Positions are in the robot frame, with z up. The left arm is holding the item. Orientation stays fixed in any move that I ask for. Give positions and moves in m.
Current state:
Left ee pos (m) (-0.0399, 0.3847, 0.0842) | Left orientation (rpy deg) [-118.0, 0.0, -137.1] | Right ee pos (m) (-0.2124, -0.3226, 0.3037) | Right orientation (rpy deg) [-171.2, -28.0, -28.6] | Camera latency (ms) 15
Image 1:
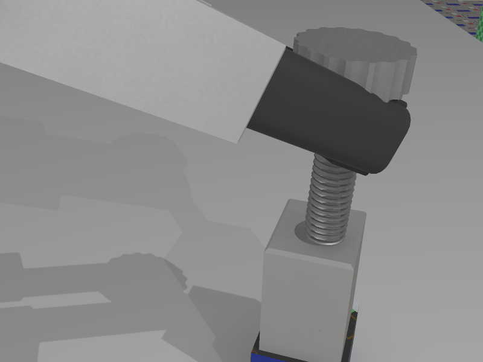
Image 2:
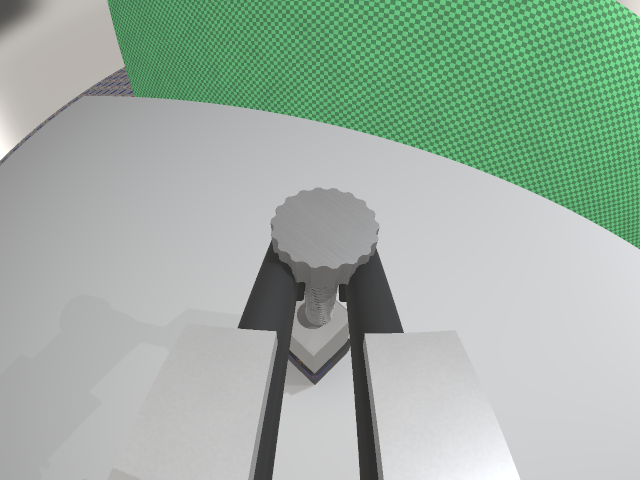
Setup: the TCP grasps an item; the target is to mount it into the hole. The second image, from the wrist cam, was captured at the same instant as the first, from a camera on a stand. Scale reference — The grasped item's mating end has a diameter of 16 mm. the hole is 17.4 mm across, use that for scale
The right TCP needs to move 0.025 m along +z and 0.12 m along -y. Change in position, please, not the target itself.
(0.0000, -0.1200, 0.0250)
